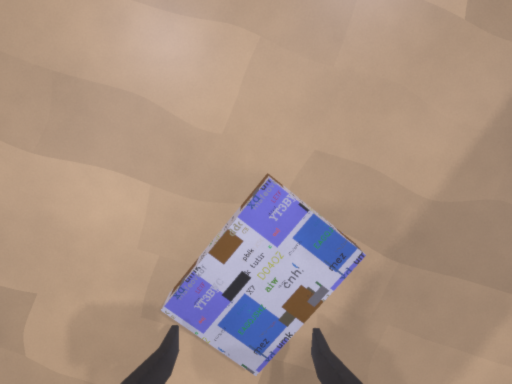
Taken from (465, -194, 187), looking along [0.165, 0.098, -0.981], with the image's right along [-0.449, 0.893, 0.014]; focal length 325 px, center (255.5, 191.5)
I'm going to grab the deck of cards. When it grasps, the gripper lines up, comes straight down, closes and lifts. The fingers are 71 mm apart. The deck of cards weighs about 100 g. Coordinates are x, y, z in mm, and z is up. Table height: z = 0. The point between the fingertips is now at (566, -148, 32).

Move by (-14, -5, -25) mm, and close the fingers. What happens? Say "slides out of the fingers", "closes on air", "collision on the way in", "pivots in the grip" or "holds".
collision on the way in
